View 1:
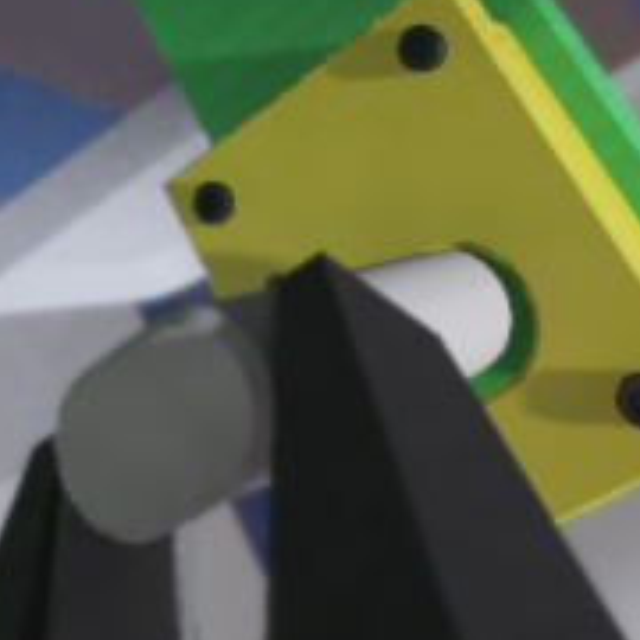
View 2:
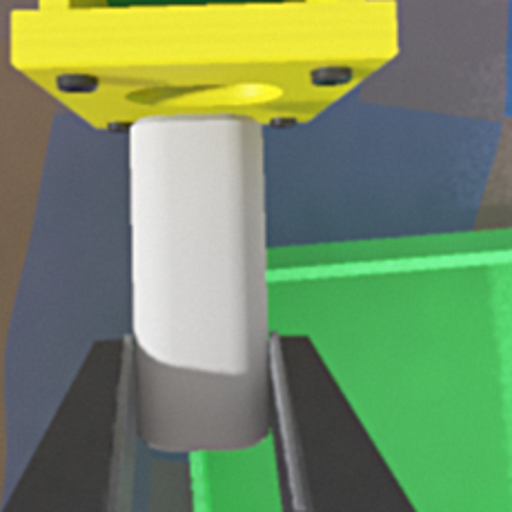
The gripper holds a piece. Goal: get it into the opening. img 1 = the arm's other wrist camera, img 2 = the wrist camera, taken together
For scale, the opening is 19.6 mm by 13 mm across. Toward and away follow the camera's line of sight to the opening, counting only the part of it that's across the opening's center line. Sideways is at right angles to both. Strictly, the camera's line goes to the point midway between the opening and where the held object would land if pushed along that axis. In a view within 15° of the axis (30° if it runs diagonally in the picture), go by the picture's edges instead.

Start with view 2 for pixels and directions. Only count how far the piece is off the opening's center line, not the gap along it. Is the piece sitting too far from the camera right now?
Yes
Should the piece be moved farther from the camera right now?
No
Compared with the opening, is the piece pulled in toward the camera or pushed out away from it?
Pushed out
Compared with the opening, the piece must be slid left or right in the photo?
Right
